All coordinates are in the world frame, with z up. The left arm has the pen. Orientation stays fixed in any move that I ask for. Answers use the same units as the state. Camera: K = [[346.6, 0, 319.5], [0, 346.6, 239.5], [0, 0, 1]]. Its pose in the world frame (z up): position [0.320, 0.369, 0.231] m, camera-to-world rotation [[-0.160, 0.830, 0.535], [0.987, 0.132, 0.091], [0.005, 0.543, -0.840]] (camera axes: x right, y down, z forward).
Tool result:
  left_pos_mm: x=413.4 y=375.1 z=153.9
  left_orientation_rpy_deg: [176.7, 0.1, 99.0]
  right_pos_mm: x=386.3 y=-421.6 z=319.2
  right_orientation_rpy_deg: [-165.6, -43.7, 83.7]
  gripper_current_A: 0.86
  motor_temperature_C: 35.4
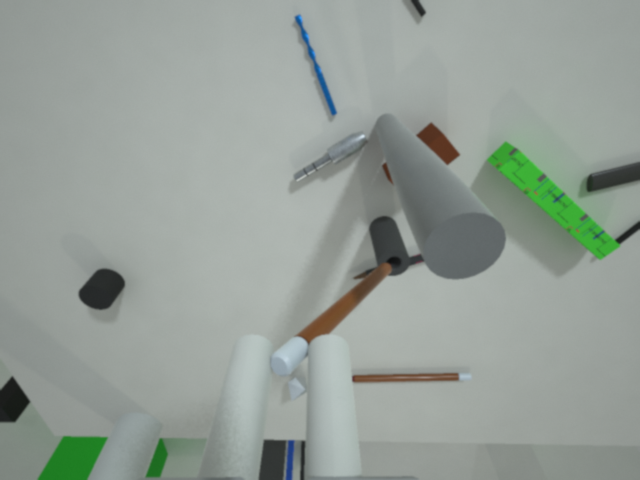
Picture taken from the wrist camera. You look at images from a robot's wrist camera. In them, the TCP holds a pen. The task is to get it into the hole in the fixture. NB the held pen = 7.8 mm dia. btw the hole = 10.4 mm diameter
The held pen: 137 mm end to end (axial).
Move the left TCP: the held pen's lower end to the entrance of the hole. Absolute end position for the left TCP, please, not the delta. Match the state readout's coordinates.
x=418.1 y=380.5 z=145.4
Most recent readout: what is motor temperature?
35.4 C
